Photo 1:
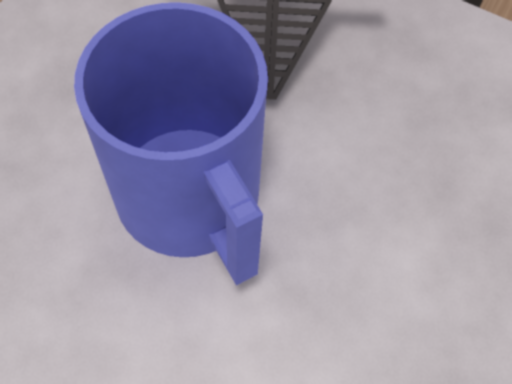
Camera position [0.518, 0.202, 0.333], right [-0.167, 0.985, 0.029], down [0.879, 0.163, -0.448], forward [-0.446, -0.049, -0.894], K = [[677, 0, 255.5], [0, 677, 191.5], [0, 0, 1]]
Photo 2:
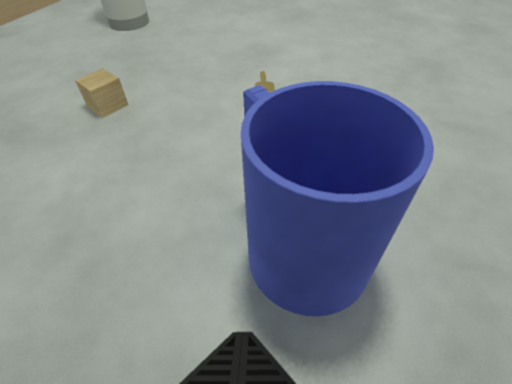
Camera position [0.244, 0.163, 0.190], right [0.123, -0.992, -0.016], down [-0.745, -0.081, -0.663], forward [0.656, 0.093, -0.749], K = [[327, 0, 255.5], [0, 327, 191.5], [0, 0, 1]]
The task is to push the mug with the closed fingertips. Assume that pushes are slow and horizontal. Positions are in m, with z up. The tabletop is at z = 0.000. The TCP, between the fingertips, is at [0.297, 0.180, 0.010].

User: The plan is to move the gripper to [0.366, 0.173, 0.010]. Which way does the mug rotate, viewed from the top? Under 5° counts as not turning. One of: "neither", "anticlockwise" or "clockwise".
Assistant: clockwise

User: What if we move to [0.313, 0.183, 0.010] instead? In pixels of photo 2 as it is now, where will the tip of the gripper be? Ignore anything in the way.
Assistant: [241, 311]
